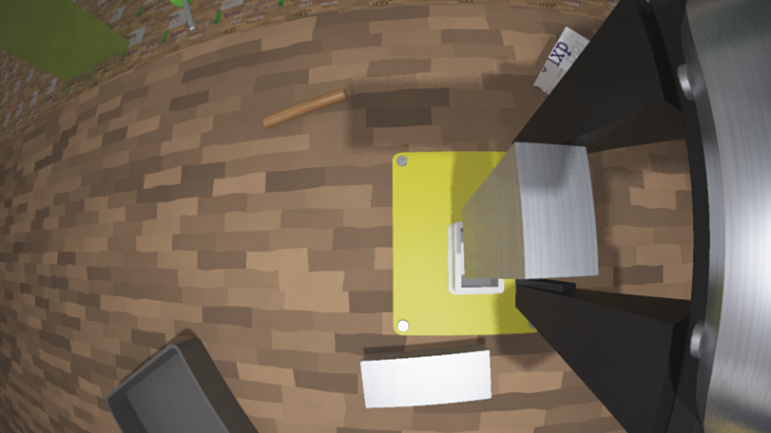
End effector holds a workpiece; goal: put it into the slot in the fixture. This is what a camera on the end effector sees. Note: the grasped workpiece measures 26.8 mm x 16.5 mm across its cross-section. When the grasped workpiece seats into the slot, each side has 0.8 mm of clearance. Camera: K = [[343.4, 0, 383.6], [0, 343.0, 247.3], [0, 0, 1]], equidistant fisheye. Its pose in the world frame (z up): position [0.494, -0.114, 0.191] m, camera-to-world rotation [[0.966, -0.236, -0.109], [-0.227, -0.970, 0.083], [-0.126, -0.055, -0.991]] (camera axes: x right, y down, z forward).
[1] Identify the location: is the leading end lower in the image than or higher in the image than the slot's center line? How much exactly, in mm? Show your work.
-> Leading end at [484, 242], slot at [479, 257]
Gap along the axis ≈ 31.4 mm
Pushed straight in, it lands at [473, 247]
Its miss has a component of 10.2 px up in the image
Scale that way ≈ 2.11 px/mm
Offset = 10.2 / 2.11 = 4.8 mm
=> Higher, 4.8 mm
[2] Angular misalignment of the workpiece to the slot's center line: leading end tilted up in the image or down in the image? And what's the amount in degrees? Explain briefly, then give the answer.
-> Leading end at [484, 242]
50 mm back along its center line: [529, 222]
If it were straight, that would be at [517, 228]
The difference has a component of 6.2 px up in the image
At about 4.12 px/mm, that's 6.2 / 4.12 = 1.5 mm
Its tail end leans asin(1.5 / 50) = 2° that way, so its leading end points down in the image
=> Down, 2 degrees
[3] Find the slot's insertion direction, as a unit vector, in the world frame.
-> [0.00, 0.00, -1.00]
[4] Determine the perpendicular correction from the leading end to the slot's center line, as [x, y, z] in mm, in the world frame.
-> [1.8, -5.4, 0.0]
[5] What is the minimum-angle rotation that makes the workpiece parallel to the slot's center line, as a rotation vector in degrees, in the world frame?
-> [1, -4, 0]
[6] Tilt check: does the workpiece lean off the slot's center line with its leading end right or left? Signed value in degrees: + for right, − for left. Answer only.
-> -4
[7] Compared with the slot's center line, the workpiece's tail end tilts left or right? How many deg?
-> Right, 4 degrees
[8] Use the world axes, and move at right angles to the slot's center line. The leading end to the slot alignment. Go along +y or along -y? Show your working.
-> Move right ≈ 3.0 mm, along [0.97, -0.23, 0.00]
Move down in the image ≈ 4.8 mm, along [-0.23, -0.97, 0.00]
y: 3.0 × -0.23 + 4.8 × -0.97 = -5.3 mm
=> -y
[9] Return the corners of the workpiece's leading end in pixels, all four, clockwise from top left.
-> [461, 208], [502, 208], [505, 277], [464, 278]
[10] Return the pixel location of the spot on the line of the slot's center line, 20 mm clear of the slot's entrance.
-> [487, 256]
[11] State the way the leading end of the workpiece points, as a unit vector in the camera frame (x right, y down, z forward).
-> [0.06, 0.09, 0.99]
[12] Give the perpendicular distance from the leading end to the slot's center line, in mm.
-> 5.7 mm
